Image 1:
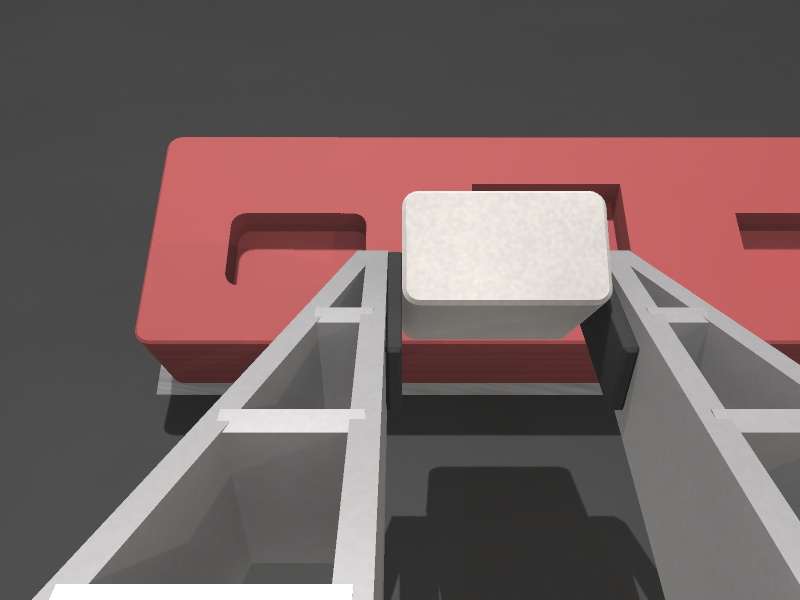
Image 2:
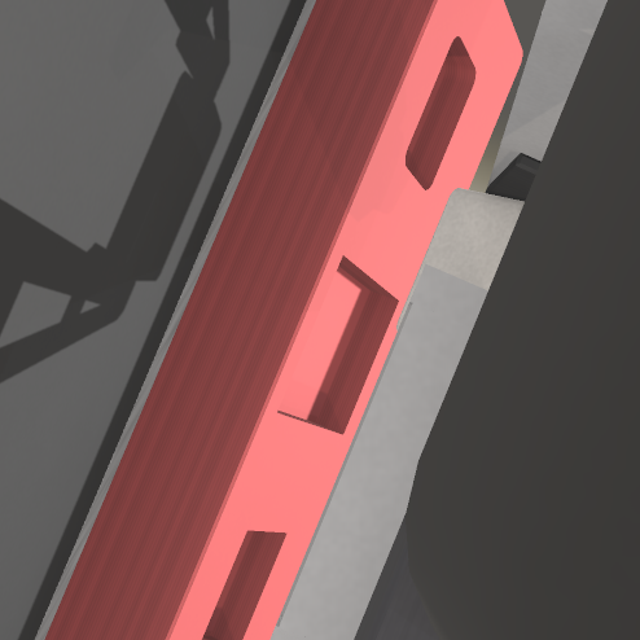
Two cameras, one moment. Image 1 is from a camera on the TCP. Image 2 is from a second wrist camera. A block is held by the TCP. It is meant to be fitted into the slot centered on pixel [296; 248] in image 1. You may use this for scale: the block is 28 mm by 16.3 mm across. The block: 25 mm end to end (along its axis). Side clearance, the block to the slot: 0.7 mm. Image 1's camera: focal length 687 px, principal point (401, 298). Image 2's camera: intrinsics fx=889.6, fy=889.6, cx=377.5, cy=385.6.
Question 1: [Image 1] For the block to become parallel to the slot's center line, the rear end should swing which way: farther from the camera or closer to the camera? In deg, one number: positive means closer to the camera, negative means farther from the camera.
-11
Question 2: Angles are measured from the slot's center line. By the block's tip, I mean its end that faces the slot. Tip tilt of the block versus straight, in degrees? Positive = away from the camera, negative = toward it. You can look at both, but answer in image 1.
+11°
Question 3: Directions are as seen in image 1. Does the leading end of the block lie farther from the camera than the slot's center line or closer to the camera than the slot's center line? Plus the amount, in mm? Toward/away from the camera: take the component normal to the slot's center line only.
23.9 mm closer
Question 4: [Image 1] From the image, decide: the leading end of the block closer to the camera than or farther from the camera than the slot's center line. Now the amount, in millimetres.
23.9 mm closer
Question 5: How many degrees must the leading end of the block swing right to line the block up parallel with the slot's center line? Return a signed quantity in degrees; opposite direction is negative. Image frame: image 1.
-1
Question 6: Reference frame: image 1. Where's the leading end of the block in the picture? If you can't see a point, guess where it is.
(484, 293)
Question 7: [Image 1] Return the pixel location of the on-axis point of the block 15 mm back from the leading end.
(496, 267)
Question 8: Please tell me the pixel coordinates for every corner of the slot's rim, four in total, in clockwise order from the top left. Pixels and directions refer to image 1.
(232, 213), (366, 213), (364, 285), (223, 285)
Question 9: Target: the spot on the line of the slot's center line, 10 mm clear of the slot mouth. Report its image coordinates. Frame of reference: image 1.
(290, 223)
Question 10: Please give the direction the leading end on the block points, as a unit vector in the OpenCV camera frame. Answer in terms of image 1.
[0.00, 0.25, 0.97]
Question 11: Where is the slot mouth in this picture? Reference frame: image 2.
(441, 115)
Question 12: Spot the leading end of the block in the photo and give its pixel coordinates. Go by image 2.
(443, 273)
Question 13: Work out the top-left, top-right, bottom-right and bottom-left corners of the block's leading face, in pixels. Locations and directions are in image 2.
(453, 187), (488, 221), (433, 354), (393, 330)
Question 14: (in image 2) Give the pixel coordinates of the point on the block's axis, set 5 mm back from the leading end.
(466, 280)
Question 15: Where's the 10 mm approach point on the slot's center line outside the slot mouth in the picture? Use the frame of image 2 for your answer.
(484, 126)
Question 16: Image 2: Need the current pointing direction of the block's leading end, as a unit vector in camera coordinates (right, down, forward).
[-0.77, -0.30, 0.56]
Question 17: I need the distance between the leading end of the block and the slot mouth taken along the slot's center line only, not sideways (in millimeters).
22.9
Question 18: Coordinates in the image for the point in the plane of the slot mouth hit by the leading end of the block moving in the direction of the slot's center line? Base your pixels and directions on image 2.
(336, 238)
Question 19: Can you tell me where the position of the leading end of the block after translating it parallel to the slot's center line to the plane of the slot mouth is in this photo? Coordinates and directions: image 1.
(471, 342)
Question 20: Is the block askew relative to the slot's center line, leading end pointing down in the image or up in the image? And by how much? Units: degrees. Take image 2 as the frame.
3 deg down
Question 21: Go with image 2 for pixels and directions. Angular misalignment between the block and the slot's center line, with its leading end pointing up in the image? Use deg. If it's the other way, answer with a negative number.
-3
